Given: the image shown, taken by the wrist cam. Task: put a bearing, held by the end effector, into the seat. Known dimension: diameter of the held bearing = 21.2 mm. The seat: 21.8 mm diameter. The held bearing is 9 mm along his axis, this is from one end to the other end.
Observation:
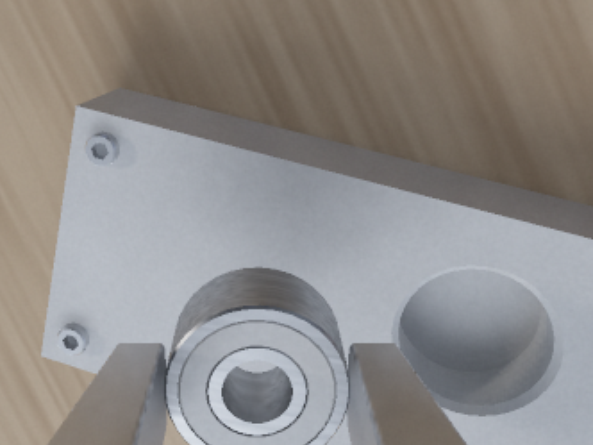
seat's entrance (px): (475, 342)
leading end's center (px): (257, 344)
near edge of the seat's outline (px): (480, 272)
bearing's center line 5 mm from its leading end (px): (257, 368)
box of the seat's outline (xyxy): [399, 272, 555, 409]
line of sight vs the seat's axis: 32 deg
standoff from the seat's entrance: 16 mm
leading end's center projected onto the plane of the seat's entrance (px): (277, 284)
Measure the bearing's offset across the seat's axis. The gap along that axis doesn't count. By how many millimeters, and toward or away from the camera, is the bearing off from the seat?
6 mm toward the camera.
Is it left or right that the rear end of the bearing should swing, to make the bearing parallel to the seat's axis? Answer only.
left
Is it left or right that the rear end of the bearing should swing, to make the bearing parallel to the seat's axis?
left
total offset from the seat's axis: 30 mm
